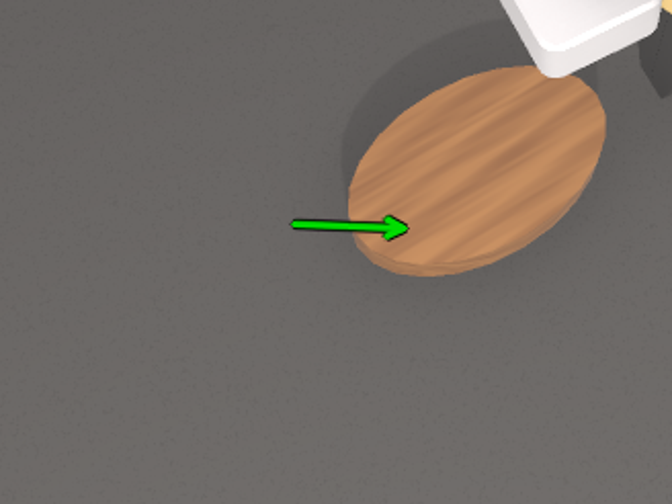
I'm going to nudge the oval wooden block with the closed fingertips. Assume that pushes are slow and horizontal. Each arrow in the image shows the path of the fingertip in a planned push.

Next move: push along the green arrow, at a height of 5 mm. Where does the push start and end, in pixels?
From (294, 224) to (403, 228)

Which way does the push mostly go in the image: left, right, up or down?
right

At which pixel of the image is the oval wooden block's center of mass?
(477, 169)

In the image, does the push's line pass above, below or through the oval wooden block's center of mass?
Below it

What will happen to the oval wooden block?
It slides, and turns counterclockwise by about 15° (seen from above).
